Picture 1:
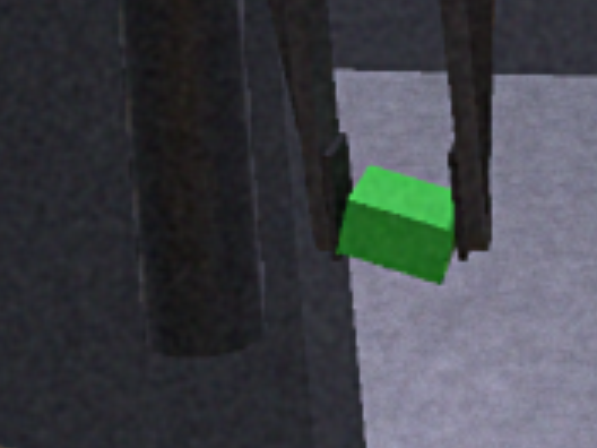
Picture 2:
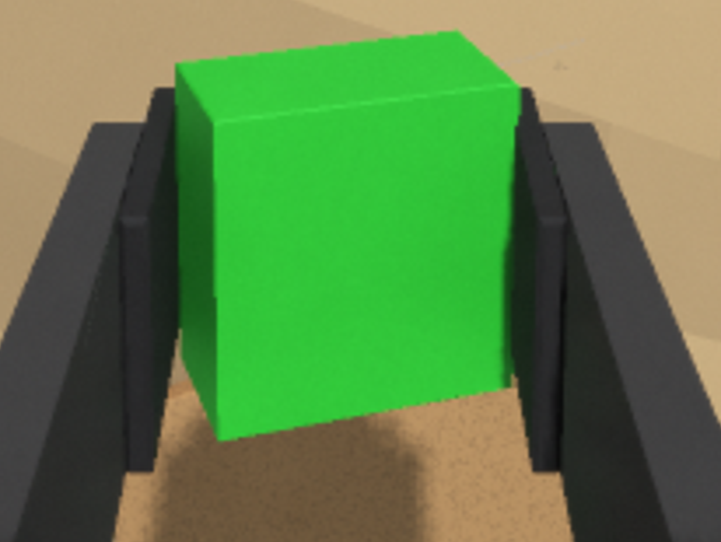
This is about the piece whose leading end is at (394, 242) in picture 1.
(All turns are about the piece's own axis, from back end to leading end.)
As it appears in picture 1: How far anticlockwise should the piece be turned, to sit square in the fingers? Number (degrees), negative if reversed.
18

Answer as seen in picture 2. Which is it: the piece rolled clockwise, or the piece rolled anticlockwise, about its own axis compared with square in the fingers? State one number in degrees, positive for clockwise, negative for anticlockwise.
-18

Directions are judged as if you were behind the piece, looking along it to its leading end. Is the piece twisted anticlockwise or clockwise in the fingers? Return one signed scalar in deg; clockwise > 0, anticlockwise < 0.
-18
